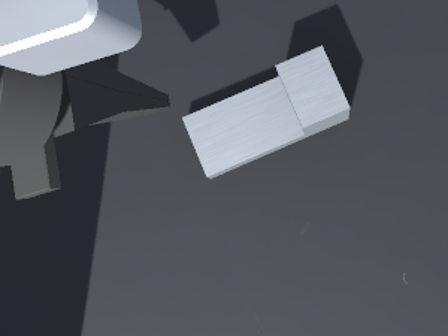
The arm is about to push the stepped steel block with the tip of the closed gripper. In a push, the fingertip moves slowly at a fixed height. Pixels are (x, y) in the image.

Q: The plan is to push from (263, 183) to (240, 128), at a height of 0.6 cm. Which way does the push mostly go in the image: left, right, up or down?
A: up

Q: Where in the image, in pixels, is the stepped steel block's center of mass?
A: (283, 108)

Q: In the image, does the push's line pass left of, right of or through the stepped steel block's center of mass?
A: Left of it

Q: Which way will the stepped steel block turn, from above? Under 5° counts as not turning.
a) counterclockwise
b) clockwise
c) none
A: b
